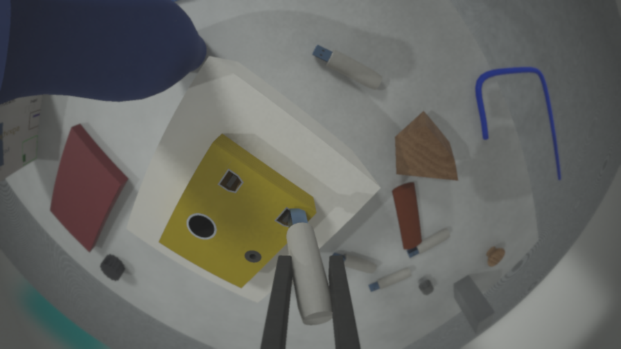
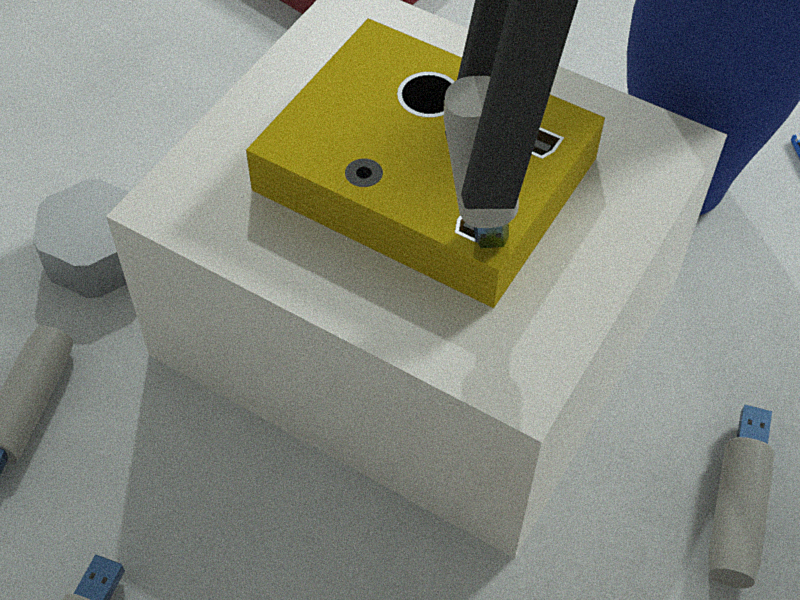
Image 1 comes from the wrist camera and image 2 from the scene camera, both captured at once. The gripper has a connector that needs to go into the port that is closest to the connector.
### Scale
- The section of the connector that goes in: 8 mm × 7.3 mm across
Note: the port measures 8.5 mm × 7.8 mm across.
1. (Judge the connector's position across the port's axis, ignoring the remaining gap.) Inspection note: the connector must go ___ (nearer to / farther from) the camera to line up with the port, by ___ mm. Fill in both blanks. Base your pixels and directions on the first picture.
Farther from, 3 mm
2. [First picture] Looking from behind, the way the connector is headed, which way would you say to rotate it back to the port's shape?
Clockwise.
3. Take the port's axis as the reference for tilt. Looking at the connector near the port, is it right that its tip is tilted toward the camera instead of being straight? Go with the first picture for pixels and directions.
Yes
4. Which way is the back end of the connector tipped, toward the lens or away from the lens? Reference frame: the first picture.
Away from the lens
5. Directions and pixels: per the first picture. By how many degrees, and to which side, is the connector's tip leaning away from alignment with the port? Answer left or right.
5.4 degrees, left
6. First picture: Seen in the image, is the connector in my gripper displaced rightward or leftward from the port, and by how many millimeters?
Rightward, 4 mm
